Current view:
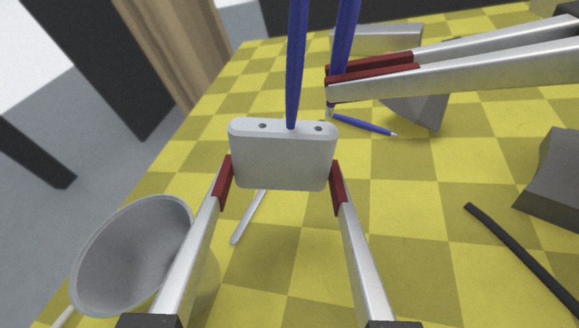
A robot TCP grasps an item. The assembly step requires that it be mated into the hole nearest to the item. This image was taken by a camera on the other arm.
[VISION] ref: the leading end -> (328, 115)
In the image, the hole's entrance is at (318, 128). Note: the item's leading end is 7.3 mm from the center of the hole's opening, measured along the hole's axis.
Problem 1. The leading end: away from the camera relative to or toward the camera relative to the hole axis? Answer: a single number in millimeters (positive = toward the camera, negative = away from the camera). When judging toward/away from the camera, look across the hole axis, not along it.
-2.6
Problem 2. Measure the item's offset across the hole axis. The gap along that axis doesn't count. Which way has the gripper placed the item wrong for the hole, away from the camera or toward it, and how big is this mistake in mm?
Away from the camera, 2.6 mm.
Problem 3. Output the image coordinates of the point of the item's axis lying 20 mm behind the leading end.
(335, 77)
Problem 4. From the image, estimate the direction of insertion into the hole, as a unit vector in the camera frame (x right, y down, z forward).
[-0.06, 0.69, 0.72]
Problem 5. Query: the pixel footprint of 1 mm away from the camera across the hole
1.2
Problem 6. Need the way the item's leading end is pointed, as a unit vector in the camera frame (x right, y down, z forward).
[-0.05, 0.70, 0.72]
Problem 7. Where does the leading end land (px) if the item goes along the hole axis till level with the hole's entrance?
(326, 126)
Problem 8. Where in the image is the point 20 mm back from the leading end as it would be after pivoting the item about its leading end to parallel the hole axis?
(336, 77)
